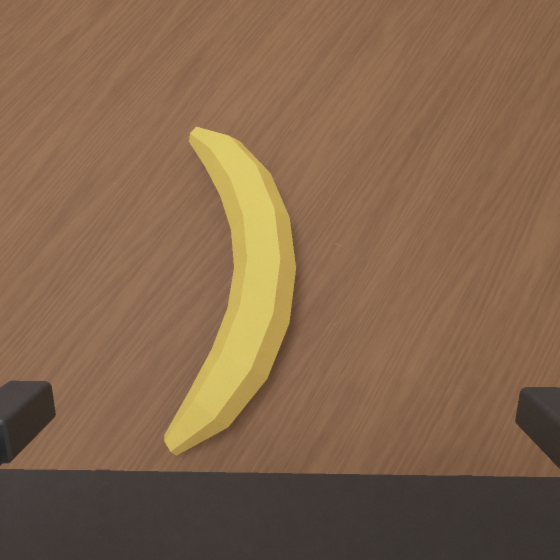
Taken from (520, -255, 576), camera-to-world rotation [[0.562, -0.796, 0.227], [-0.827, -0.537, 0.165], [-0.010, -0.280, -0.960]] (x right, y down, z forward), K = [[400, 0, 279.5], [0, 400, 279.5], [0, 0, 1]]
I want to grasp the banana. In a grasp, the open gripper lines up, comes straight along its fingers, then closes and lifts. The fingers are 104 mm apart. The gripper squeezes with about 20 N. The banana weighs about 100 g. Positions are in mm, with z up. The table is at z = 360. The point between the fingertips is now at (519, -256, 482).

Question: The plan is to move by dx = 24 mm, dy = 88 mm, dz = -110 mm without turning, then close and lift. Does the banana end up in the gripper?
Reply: No.

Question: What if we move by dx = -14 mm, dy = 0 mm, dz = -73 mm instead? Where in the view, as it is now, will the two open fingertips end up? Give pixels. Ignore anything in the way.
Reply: (132, 429) and (396, 432)

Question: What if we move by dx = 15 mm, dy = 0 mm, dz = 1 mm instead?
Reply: (96, 343) and (547, 348)

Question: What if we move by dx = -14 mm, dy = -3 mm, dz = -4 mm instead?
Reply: (30, 462) and (491, 468)

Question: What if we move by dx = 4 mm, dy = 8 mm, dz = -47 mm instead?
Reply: (120, 376) and (423, 379)

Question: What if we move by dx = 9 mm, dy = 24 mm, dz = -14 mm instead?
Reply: (43, 320) and (420, 324)
